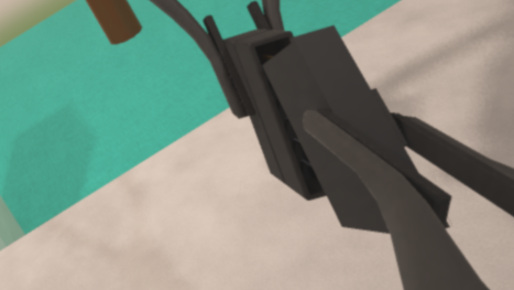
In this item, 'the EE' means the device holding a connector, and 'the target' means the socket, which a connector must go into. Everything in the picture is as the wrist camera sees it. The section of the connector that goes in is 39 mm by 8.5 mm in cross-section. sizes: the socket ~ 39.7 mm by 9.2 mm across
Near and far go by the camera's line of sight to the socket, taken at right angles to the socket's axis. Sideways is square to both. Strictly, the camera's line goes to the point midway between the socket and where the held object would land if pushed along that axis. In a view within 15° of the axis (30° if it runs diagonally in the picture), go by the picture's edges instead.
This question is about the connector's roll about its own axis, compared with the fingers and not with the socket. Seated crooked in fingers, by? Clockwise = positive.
-18°

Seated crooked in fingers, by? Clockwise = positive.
-18°

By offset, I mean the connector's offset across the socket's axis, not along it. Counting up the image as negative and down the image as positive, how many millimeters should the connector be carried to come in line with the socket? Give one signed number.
-3 mm

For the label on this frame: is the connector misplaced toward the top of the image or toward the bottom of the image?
Bottom

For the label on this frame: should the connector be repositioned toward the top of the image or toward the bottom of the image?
Top

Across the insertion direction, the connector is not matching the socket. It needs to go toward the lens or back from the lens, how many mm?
Toward the lens, 2 mm.

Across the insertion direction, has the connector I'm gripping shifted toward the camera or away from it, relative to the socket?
It has shifted away from the camera.

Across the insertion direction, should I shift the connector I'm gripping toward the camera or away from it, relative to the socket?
I should shift it toward the camera.

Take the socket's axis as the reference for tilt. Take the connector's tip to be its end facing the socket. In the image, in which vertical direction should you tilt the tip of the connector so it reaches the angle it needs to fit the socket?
Up

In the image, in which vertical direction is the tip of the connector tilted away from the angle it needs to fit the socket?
Down

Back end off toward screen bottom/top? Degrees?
Toward screen top, 15°

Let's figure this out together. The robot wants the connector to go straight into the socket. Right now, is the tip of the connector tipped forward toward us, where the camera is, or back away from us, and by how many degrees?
Back away from us, 11 degrees.

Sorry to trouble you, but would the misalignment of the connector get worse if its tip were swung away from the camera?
Yes
